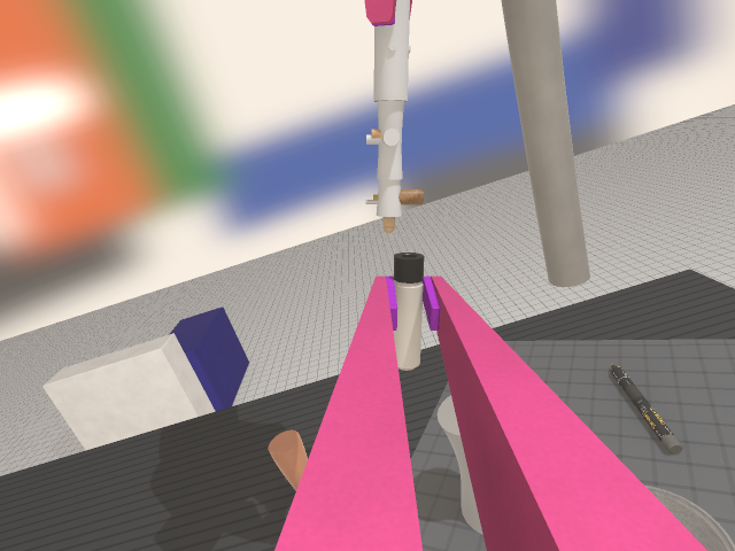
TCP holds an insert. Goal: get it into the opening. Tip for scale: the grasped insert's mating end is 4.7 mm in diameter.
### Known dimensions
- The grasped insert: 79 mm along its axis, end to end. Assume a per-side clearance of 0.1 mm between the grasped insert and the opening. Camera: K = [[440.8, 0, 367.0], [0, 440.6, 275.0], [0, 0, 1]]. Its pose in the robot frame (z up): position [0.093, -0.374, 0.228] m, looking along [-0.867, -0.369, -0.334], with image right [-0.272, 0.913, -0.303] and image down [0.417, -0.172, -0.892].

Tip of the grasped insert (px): (388, 231)
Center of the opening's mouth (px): (409, 255)
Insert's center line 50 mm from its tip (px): (390, 90)
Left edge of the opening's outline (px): (400, 255)
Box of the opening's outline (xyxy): [400, 253, 417, 257]
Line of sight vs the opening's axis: 76 degrees
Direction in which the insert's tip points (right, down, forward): [0.00, 0.96, 0.28]
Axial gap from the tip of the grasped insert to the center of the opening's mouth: 0.8 mm
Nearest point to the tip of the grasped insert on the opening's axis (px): (409, 253)
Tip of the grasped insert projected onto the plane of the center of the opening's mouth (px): (388, 234)

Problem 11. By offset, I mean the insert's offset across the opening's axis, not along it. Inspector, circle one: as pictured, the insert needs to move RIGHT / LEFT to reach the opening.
Right

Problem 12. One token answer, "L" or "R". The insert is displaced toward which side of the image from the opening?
L

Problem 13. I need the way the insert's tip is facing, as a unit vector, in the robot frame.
[0.15, -0.27, -0.95]

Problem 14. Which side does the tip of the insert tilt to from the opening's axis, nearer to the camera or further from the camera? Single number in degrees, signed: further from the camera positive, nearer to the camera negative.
0

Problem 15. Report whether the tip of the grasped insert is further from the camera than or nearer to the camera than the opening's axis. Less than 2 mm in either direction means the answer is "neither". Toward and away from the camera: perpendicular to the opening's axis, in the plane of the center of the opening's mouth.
Further

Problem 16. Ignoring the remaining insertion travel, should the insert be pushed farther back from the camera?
No.

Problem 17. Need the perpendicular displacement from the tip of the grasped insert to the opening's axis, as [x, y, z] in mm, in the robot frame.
[31.3, 14.7, 0.9]

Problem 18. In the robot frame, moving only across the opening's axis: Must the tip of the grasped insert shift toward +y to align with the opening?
Yes
